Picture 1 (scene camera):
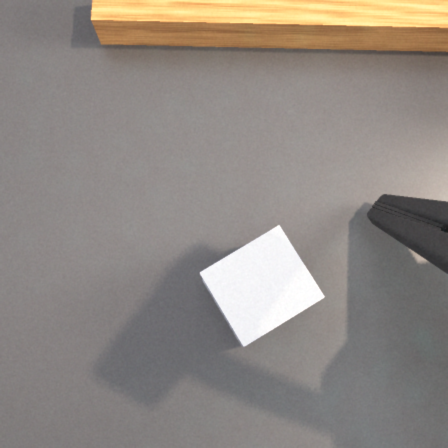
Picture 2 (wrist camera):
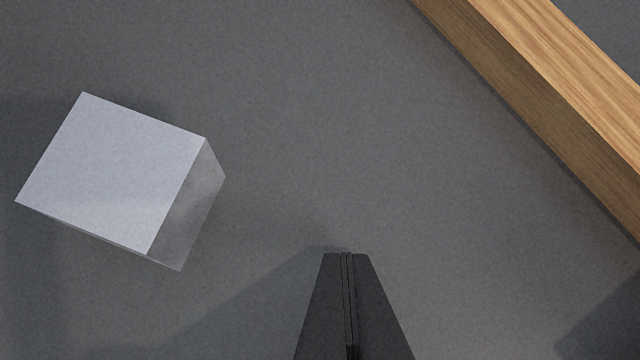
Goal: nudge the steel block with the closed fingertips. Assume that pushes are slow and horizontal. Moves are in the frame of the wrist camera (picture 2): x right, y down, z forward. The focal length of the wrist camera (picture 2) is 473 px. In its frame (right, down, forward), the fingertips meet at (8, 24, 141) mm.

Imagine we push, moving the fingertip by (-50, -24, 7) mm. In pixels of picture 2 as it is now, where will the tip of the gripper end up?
(183, 182)

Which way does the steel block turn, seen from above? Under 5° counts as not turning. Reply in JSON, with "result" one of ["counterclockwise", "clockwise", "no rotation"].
{"result": "counterclockwise"}
